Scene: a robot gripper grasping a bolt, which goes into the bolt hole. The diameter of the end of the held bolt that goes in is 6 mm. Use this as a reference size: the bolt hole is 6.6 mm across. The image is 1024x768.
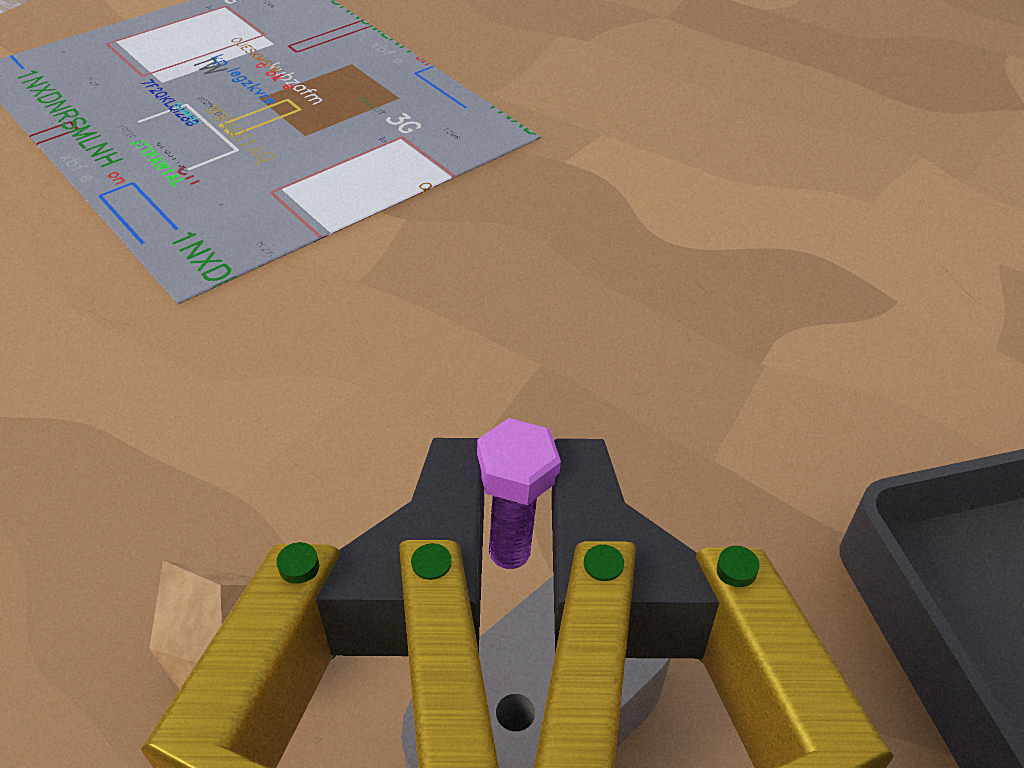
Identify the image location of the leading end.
[509, 552]
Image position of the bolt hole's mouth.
[515, 712]
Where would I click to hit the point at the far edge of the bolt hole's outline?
[516, 693]
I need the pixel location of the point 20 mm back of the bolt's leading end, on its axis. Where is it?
[517, 466]
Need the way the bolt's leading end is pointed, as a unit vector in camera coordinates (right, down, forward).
[-0.05, 0.67, 0.74]
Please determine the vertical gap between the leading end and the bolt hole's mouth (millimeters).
40 mm
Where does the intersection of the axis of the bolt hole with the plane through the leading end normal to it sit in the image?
[521, 584]
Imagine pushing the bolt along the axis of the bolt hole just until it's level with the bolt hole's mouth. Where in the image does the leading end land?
[505, 683]
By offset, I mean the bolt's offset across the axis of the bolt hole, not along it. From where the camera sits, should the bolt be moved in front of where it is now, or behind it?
in front
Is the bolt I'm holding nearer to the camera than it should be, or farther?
It's farther than it should be.
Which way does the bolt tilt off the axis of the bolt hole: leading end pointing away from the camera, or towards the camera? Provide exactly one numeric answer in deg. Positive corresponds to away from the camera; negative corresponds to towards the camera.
0.9
